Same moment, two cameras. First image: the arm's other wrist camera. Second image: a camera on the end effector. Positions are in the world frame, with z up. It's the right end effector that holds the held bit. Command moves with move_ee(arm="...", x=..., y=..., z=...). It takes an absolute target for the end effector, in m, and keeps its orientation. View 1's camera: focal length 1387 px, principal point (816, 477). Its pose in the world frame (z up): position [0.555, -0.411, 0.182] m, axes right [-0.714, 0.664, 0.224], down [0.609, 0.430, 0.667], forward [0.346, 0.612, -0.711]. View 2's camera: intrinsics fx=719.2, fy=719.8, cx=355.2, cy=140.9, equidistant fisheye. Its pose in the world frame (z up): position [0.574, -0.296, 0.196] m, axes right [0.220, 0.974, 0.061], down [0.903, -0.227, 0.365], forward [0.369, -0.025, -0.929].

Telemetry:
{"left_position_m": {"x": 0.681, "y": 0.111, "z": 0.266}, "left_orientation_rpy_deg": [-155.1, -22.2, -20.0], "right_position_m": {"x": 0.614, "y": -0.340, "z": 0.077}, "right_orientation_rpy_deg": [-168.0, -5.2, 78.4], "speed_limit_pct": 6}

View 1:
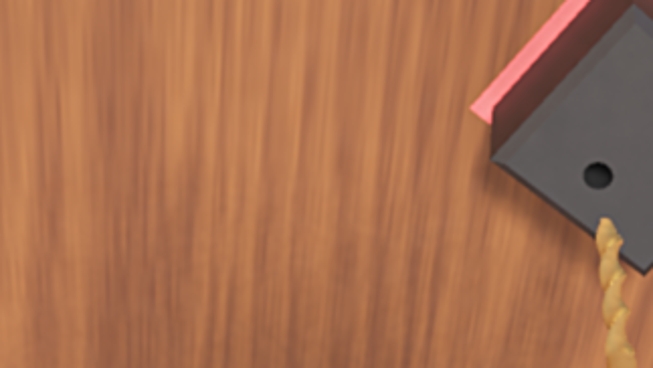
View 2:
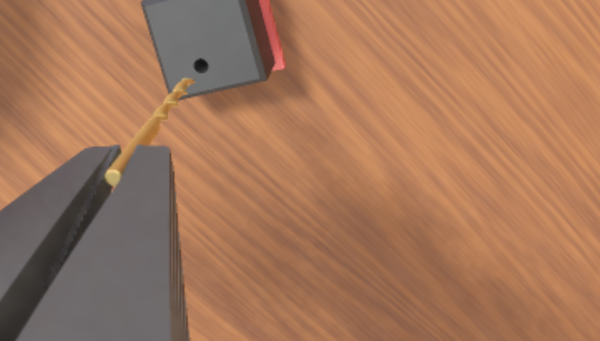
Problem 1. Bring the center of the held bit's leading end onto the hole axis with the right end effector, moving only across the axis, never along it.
move_ee(arm="right", x=0.615, y=-0.341, z=0.077)

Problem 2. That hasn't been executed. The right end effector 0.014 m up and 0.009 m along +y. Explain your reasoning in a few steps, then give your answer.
Now at {"x": 0.614, "y": -0.340, "z": 0.077}
Move by {"x": 0.000, "y": 0.009, "z": 0.014}
x: 0.614 + 0.000 = 0.614
y: -0.340 + 0.009 = -0.331
z: 0.077 + 0.014 = 0.091
Answer: move_ee(arm="right", x=0.614, y=-0.331, z=0.091)

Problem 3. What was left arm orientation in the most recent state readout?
[-155.1, -22.2, -20.0]
